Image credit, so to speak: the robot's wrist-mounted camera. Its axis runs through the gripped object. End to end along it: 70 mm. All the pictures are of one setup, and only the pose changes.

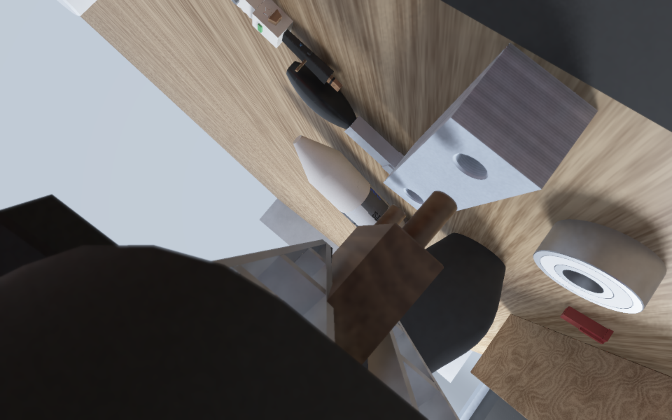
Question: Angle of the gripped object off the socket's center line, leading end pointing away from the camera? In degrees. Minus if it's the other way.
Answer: -2
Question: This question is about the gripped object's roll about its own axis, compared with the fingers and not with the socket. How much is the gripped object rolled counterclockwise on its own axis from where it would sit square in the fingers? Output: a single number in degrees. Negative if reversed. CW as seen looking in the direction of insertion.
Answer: 11
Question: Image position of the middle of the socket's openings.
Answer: (435, 184)
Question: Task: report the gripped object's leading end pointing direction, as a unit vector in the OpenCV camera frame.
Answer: [0.67, -0.74, 0.08]

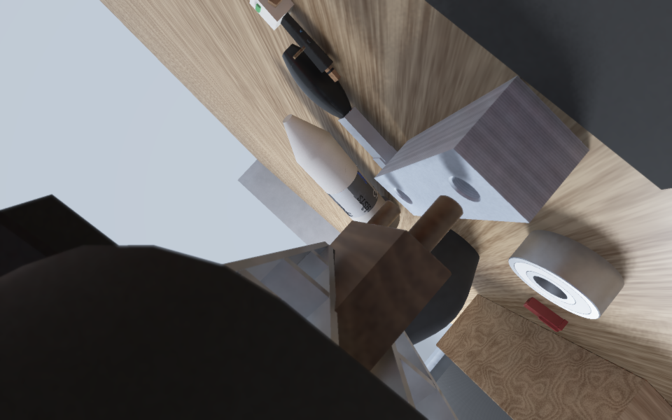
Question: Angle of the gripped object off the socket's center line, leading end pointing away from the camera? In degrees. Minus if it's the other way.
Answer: 0
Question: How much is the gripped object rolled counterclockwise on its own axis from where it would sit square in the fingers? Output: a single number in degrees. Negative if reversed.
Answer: 6
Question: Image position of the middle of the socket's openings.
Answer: (426, 193)
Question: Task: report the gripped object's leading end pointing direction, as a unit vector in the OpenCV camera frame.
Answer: [0.67, -0.74, 0.09]

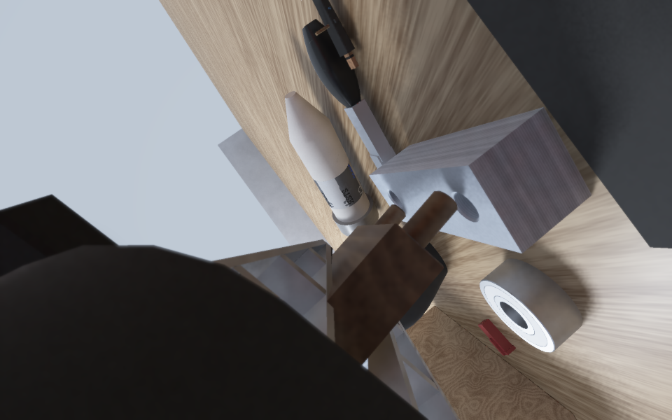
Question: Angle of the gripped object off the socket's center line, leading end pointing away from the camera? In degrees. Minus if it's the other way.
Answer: -4
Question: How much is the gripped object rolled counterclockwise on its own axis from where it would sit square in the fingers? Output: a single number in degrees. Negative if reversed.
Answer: 11
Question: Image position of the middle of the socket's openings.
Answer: (421, 202)
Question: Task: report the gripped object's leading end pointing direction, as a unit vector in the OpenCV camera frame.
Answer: [0.67, -0.74, 0.08]

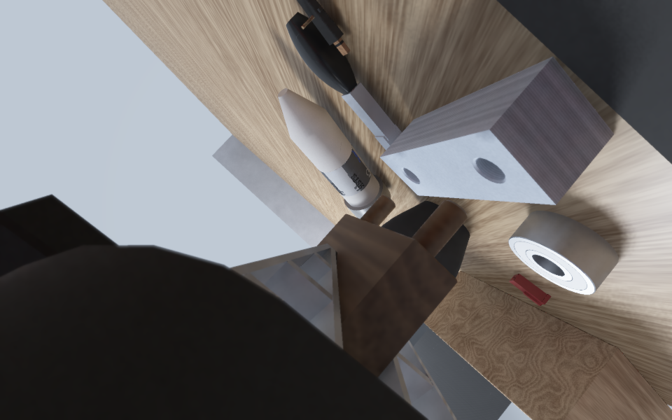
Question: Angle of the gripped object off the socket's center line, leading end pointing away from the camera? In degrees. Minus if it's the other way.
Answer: 0
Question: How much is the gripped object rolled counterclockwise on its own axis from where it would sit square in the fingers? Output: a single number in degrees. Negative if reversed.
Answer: 0
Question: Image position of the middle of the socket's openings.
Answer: (441, 173)
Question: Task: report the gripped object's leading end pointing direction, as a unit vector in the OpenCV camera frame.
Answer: [0.67, -0.74, 0.08]

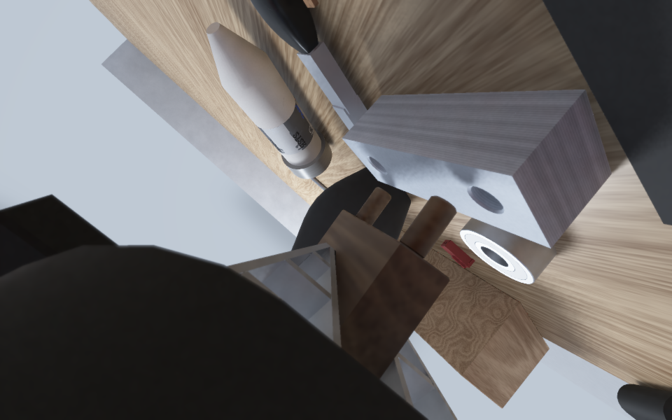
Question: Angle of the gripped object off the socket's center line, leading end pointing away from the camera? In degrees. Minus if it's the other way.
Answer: -5
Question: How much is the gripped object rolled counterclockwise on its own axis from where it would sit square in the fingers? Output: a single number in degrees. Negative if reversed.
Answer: 0
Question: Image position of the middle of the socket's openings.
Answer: (419, 179)
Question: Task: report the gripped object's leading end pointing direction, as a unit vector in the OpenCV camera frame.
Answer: [0.59, -0.81, 0.01]

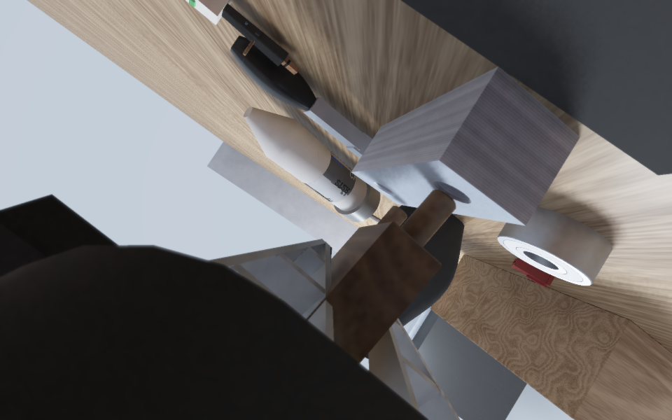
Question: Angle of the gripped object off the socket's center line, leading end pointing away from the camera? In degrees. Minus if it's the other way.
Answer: 4
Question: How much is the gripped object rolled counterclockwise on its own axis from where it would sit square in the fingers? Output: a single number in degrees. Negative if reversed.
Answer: 12
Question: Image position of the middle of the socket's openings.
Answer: (410, 190)
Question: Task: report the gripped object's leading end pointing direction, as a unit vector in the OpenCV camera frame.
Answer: [0.67, -0.74, 0.08]

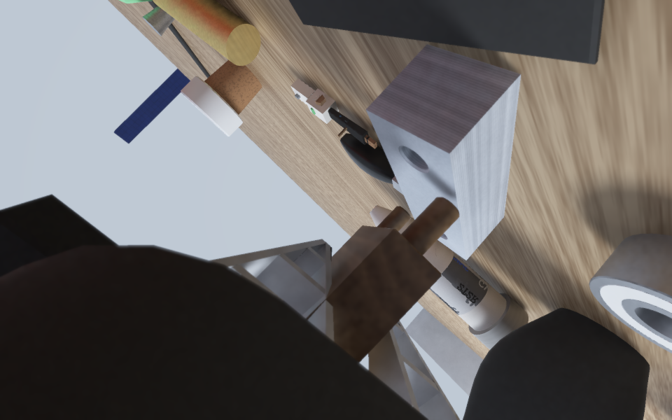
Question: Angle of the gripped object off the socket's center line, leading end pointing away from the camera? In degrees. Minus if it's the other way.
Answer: -1
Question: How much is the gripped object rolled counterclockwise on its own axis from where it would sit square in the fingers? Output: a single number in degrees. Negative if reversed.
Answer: 12
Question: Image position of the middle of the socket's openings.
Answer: (427, 202)
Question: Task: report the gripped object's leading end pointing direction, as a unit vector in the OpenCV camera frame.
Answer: [0.70, -0.71, 0.05]

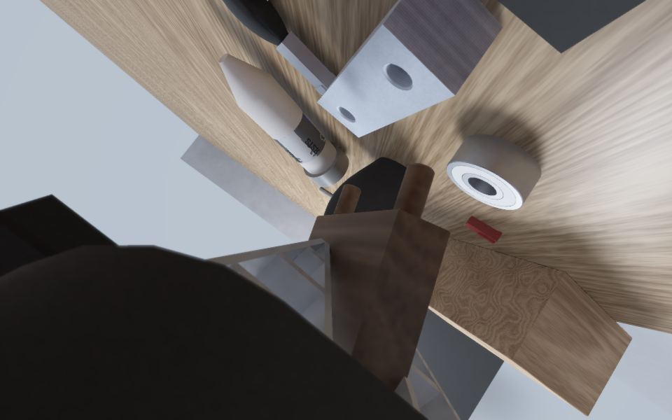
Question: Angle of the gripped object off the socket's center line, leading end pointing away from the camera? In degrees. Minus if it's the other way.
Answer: 4
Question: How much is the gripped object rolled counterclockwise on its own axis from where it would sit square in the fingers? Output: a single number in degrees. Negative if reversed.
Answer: -1
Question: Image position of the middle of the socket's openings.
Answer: (366, 99)
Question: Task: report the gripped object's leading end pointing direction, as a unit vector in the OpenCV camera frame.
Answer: [0.33, -0.93, 0.16]
